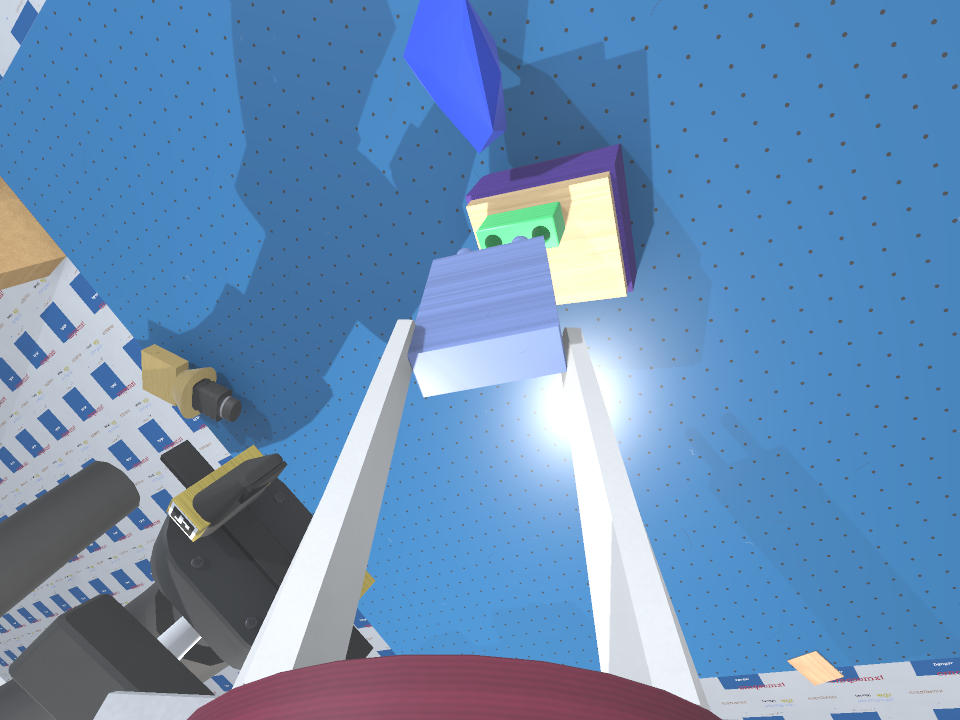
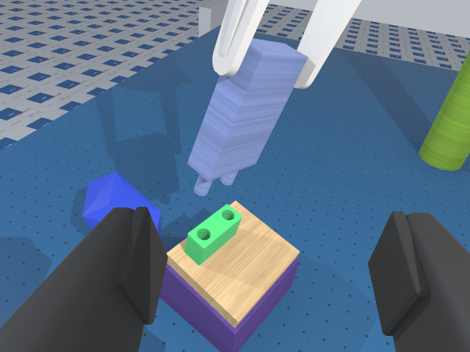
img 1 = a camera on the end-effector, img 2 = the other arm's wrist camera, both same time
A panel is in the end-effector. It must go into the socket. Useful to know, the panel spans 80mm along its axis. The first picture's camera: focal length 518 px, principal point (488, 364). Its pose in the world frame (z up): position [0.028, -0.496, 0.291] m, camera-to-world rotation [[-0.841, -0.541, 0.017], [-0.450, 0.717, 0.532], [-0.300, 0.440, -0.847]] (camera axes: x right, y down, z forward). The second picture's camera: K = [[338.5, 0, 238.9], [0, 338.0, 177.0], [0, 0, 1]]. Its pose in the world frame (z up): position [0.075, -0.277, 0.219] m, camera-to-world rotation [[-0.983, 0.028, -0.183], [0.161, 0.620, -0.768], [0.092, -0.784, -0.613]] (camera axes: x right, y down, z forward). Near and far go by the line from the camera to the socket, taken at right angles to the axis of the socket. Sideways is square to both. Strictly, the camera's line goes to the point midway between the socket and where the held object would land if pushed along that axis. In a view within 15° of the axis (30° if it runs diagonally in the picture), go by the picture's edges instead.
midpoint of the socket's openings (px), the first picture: (516, 239)
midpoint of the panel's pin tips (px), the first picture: (493, 250)
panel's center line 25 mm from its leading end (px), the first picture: (491, 276)
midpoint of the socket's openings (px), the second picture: (216, 224)
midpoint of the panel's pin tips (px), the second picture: (213, 186)
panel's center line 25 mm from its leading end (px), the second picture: (229, 150)
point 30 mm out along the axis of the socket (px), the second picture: (226, 191)
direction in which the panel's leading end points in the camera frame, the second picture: [-0.37, 0.78, 0.51]
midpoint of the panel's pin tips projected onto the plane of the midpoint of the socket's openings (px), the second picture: (205, 217)
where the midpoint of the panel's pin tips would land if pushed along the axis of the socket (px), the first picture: (509, 223)
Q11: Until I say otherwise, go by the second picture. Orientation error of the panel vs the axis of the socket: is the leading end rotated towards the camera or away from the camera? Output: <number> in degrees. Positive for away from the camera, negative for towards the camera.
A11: -12
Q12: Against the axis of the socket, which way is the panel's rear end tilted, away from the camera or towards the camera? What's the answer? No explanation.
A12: away
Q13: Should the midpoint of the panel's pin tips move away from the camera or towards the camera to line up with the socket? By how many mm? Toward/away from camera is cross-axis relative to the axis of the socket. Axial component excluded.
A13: 3 mm towards
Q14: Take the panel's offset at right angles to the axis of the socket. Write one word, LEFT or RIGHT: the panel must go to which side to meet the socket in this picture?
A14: RIGHT
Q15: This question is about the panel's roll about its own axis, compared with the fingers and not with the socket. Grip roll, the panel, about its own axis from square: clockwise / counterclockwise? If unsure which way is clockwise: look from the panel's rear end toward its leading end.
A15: counterclockwise
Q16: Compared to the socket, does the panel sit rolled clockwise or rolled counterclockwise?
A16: clockwise
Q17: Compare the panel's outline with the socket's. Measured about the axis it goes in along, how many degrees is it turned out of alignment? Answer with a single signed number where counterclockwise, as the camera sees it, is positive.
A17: -3 degrees
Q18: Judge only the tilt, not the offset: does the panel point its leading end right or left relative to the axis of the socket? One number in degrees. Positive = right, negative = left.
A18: -8
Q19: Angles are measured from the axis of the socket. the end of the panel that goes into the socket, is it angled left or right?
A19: left
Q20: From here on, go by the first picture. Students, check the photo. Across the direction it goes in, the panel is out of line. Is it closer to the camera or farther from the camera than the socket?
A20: Closer
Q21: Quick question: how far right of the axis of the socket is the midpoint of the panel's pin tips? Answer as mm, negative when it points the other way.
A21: -6
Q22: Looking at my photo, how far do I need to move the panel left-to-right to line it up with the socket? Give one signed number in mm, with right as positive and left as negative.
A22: +6 mm
